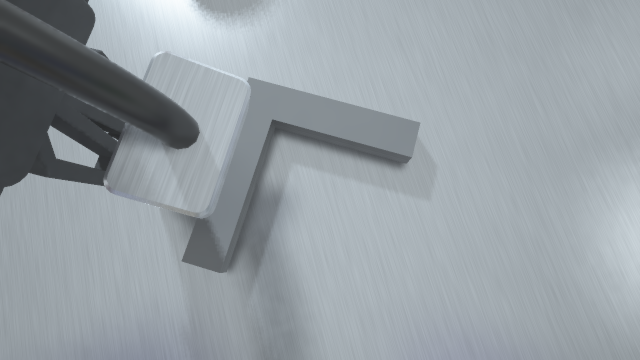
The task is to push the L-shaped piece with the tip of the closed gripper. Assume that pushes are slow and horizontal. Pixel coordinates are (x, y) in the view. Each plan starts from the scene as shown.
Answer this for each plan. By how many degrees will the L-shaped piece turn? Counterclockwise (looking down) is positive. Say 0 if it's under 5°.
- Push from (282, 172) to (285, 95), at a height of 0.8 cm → 0
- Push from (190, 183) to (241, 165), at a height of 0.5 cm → 0
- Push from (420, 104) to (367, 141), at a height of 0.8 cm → -17
